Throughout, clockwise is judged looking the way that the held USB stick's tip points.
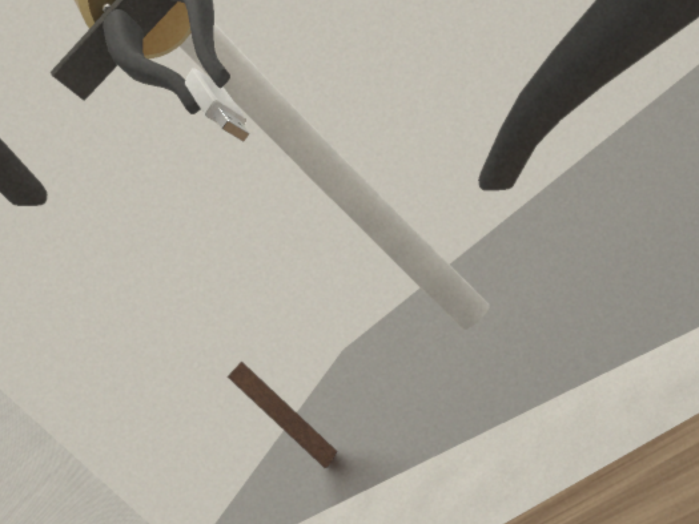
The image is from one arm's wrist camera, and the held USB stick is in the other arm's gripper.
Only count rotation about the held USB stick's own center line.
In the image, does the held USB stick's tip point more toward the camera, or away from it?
Toward

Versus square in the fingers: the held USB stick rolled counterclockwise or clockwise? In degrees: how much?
11.6 degrees clockwise

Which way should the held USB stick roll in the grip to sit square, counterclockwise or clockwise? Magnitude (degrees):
11.6 degrees counterclockwise
